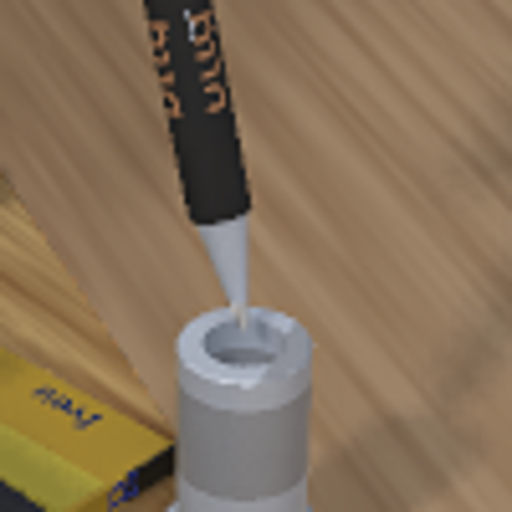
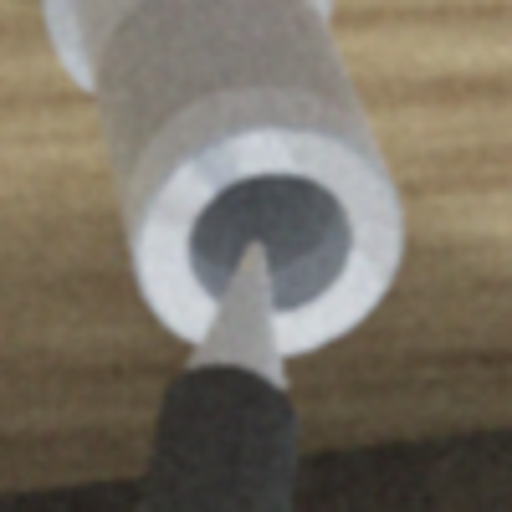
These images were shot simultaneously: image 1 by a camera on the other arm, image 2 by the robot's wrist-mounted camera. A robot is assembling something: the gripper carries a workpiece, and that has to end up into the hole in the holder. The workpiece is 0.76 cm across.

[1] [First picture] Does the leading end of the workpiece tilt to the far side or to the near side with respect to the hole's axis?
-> Near side

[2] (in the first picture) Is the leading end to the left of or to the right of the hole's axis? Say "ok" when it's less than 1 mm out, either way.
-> ok

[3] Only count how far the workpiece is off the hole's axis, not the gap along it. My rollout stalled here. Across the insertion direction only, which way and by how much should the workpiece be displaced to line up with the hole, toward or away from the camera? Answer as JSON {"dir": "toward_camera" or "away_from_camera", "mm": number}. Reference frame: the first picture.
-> {"dir": "toward_camera", "mm": 1}

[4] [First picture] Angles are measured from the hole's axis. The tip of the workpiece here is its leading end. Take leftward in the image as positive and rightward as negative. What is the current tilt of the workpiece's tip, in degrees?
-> -12°

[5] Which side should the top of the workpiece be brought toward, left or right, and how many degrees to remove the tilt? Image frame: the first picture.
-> Right, 12°
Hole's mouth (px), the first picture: [245, 343]
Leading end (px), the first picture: [243, 329]
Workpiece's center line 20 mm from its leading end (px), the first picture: [211, 170]
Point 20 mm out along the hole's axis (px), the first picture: [248, 197]
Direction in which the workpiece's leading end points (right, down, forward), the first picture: [0.19, 0.87, 0.46]
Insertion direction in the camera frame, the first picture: [-0.01, 0.76, 0.64]
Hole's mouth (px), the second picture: [269, 244]
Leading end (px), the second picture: [256, 248]
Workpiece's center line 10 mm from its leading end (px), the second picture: [238, 361]
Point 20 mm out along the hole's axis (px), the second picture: [345, 479]
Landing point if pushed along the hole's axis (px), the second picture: [252, 236]
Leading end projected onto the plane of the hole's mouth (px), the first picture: [243, 337]

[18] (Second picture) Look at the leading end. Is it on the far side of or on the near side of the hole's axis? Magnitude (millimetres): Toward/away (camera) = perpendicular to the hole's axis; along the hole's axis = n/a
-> Near side, 1 mm
